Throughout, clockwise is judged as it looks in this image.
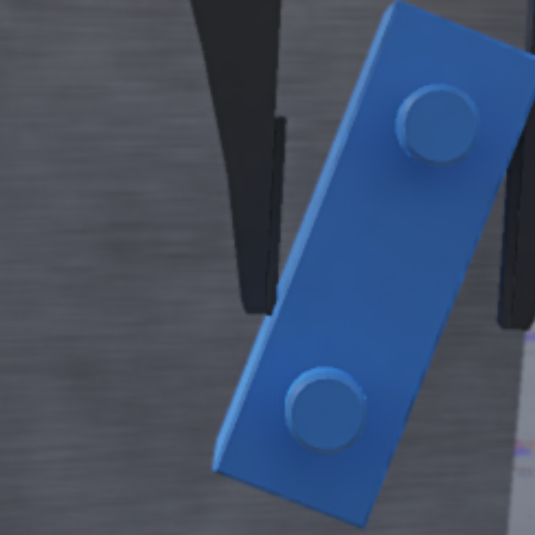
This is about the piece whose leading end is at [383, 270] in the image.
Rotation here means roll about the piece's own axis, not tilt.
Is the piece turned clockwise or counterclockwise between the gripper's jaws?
Clockwise
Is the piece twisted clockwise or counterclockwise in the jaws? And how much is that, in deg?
Clockwise, 18°
